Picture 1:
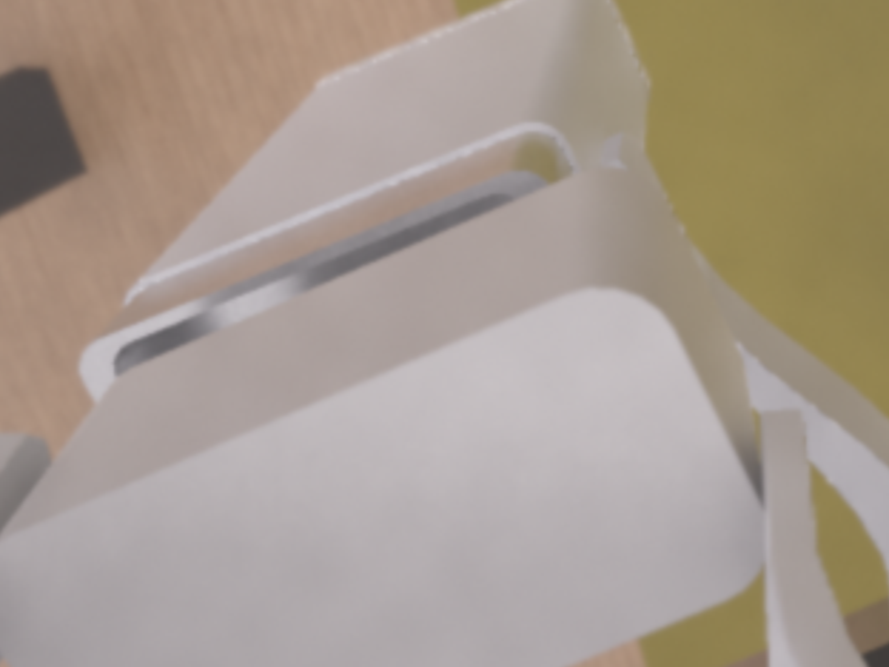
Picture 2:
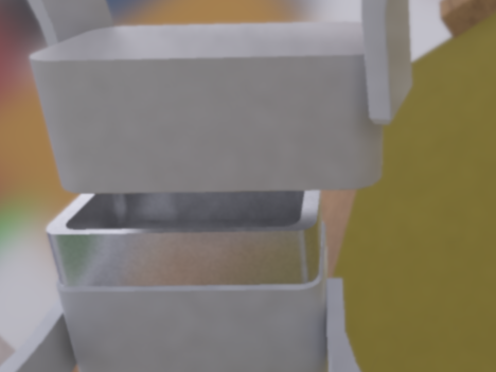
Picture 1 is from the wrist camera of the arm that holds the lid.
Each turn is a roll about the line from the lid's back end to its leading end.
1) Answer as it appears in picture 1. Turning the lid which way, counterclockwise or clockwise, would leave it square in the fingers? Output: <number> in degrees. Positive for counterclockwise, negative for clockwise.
-22

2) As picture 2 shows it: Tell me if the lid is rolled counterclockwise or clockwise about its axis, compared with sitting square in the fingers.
counterclockwise

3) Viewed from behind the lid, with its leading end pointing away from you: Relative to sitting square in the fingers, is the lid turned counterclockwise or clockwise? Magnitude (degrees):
22° counterclockwise

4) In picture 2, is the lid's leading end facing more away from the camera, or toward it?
away
